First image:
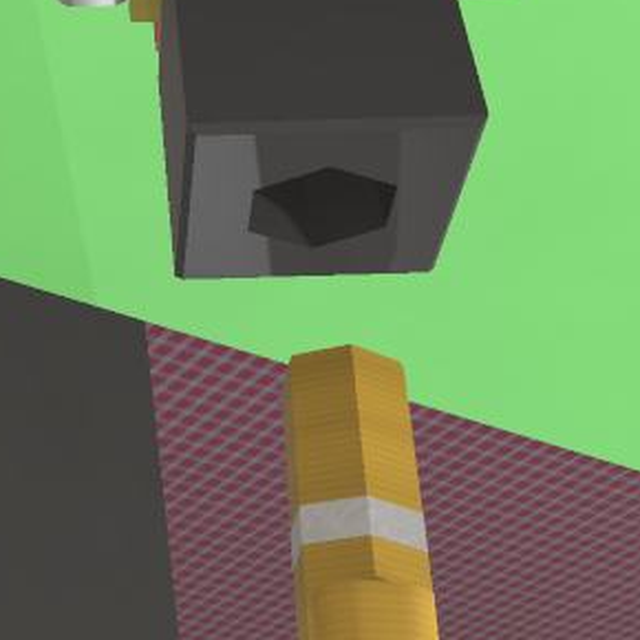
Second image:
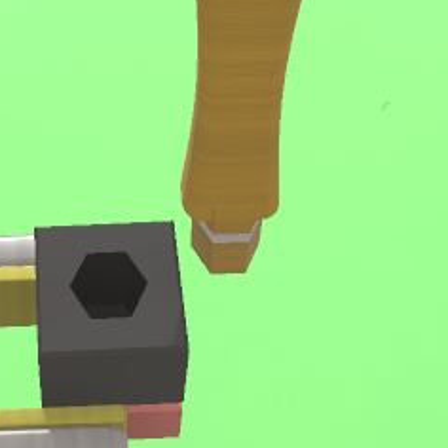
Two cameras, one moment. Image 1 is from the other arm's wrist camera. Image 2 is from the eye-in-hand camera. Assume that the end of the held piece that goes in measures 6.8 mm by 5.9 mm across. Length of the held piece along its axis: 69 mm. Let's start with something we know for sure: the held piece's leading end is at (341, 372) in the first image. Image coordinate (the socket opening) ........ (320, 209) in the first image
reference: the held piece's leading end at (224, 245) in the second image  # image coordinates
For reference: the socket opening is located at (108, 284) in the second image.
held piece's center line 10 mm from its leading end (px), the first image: (360, 574)
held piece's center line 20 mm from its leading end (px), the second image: (233, 150)
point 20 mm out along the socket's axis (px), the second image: (109, 179)
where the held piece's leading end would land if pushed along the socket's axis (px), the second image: (222, 260)
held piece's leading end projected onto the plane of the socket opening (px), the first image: (331, 316)
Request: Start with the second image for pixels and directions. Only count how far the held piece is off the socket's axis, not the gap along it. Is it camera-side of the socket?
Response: No.
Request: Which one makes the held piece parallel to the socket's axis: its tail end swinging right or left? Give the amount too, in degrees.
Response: right, 1.7°
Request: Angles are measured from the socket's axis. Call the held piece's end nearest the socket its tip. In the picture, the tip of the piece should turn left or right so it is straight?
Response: left
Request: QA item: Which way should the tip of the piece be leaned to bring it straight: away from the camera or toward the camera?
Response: The tip should be leaned 4.5° toward the camera.
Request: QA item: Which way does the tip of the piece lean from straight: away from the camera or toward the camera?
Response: The tip leans 4.5° away from the camera.
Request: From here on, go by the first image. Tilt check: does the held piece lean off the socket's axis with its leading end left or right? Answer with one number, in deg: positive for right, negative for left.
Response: 3.6
